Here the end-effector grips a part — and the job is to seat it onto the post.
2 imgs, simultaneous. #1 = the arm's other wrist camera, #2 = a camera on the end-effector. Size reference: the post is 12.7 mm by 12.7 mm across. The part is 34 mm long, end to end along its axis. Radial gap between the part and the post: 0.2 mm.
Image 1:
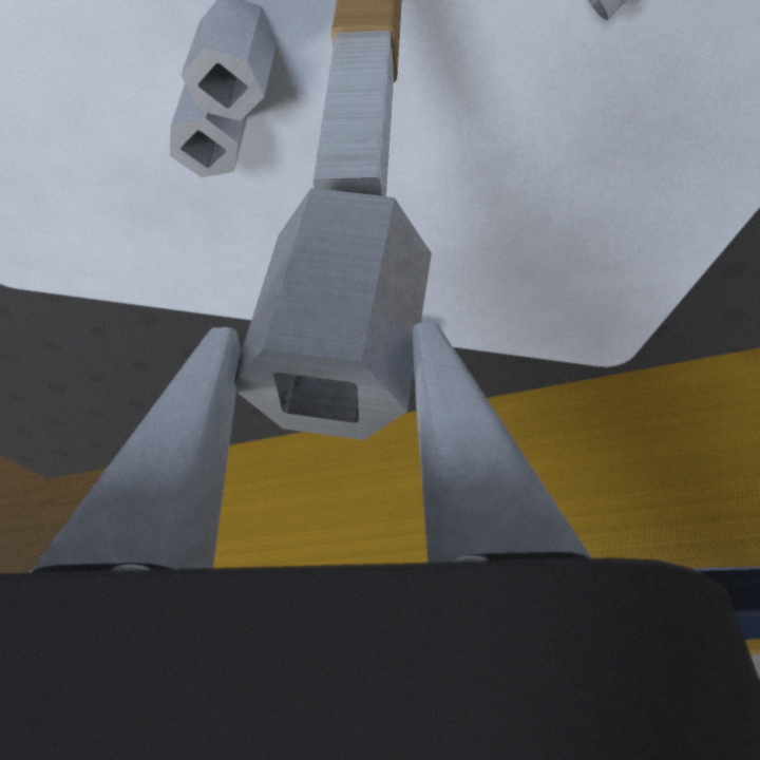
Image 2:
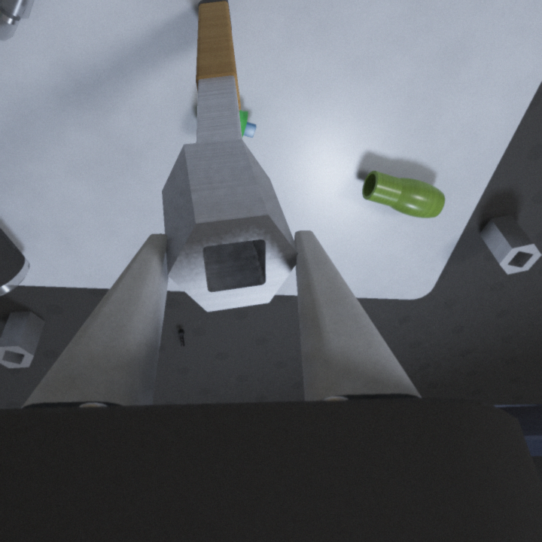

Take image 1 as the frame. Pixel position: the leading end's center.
(354, 242)
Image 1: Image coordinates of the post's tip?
(349, 204)
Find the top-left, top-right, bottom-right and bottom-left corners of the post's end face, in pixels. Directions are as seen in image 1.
(311, 178), (380, 177), (384, 227), (322, 228)
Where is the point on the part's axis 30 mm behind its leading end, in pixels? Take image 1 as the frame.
(322, 378)
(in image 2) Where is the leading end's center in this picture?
(216, 184)
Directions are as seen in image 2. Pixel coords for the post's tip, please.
(222, 166)
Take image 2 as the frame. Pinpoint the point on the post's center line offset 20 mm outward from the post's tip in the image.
(224, 207)
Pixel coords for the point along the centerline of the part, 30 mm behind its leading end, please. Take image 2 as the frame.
(233, 255)
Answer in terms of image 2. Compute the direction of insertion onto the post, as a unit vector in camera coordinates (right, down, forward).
[-0.10, -0.68, 0.73]
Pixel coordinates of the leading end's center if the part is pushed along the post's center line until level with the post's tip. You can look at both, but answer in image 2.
(216, 165)
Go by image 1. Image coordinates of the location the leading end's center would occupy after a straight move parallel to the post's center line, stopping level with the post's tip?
(358, 205)
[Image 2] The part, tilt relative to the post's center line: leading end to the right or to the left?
Left
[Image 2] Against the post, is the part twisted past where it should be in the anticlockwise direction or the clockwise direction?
clockwise
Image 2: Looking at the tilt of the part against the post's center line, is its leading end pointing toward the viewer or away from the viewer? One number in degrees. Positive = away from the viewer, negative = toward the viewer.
1
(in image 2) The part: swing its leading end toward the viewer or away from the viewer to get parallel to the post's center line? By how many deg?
Toward, 1°
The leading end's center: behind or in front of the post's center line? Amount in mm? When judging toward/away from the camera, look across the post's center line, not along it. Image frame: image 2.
In front, 0.3 mm
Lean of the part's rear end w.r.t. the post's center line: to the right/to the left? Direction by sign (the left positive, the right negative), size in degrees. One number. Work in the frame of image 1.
6
